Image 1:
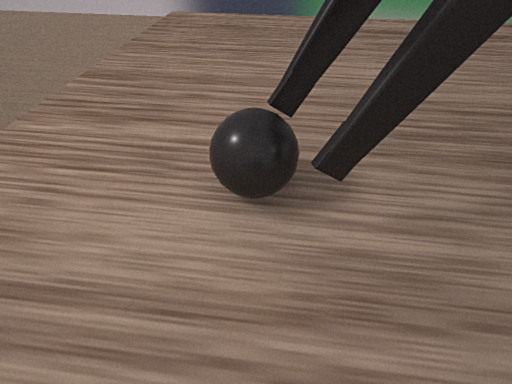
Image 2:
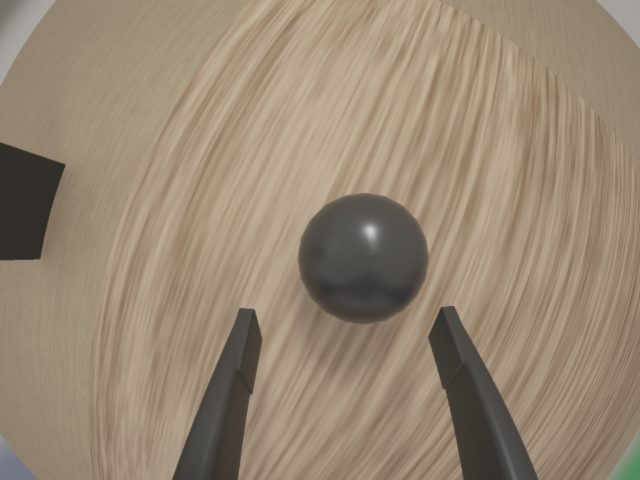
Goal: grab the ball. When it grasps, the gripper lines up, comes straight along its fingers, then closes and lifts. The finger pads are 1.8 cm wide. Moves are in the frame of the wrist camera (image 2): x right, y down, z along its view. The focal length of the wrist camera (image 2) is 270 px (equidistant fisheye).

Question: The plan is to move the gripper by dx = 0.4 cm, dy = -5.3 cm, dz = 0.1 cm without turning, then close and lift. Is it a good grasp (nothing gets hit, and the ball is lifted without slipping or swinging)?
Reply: No

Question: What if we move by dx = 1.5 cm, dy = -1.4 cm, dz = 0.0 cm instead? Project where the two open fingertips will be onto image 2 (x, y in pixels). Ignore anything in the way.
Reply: [295, 292] and [465, 288]

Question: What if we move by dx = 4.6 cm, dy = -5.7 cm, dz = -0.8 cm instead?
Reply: [377, 178] and [527, 190]

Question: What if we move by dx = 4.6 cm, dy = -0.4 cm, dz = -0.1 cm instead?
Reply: [373, 315] and [517, 303]
